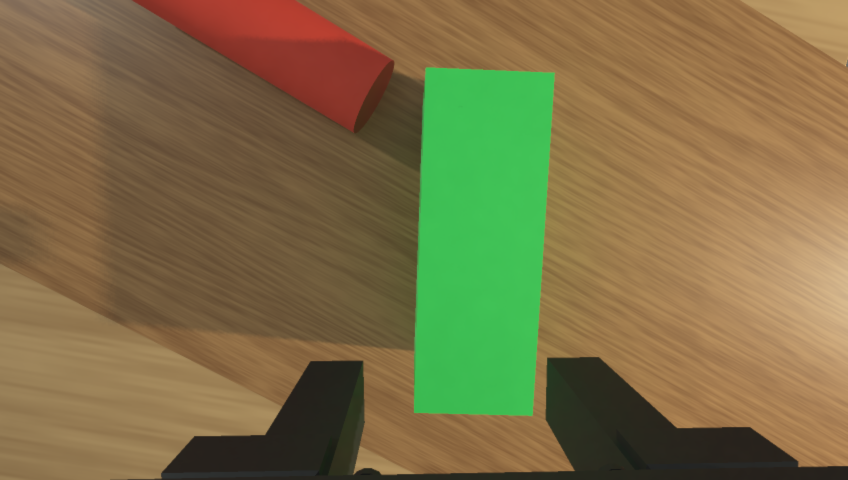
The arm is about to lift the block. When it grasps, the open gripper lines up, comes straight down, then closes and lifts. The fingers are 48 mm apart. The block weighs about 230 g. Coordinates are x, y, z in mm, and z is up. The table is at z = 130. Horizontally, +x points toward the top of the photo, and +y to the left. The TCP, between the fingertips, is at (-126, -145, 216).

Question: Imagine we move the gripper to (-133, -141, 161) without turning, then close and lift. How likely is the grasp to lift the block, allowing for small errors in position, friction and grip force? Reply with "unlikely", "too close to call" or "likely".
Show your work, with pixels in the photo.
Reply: Open fingertips: (368, 344) and (492, 342)
Their height above the table: 31 mm
Way in: a finger hits the block at (511, 350).
Answer: unlikely

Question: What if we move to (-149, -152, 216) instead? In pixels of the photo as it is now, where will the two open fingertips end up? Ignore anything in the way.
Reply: (391, 467) and (567, 464)

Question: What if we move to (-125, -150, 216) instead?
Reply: (381, 384) and (561, 381)

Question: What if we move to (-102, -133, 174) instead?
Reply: (341, 269) and (478, 268)

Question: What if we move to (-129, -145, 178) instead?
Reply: (376, 349) and (513, 347)

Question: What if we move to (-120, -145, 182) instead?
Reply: (375, 325) and (516, 323)

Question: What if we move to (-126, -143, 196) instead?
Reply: (366, 360) and (519, 358)

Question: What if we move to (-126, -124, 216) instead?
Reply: (284, 389) and (465, 386)

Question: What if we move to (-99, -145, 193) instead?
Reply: (371, 272) and (525, 270)
